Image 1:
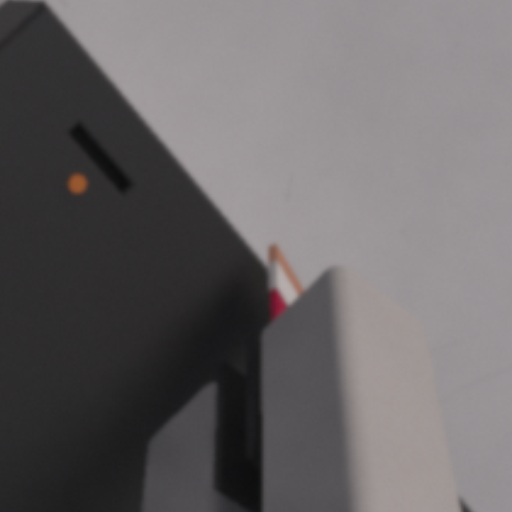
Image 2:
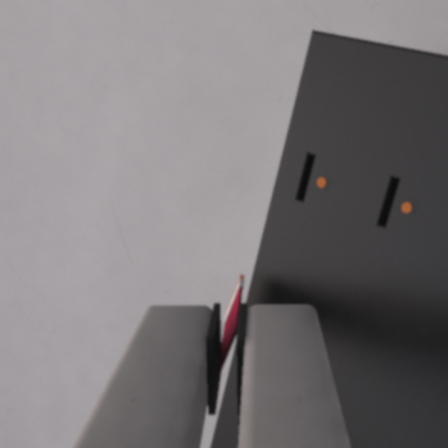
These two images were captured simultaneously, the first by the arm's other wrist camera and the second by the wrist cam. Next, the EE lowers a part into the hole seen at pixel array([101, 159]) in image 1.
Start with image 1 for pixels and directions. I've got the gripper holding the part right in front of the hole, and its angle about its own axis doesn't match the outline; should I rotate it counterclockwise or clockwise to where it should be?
Rotate it 8.0° counterclockwise.
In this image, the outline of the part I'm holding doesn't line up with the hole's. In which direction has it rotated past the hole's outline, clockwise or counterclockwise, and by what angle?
Clockwise, 8.0°.
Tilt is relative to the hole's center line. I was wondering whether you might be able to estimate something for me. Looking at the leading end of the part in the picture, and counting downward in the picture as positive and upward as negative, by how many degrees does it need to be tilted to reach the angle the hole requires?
+27.3°
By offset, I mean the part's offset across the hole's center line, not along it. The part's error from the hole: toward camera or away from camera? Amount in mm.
Away from camera, 26.4 mm.
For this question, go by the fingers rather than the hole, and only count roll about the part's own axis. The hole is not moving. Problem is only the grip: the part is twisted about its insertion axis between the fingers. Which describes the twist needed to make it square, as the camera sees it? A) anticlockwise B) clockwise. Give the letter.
A
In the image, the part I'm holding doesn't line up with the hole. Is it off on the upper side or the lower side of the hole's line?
lower
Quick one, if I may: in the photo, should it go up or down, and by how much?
Up, 3.4 mm
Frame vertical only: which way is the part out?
Toward the bottom
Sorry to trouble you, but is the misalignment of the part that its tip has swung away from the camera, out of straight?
Yes
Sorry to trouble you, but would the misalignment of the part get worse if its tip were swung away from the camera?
Yes
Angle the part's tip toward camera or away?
toward
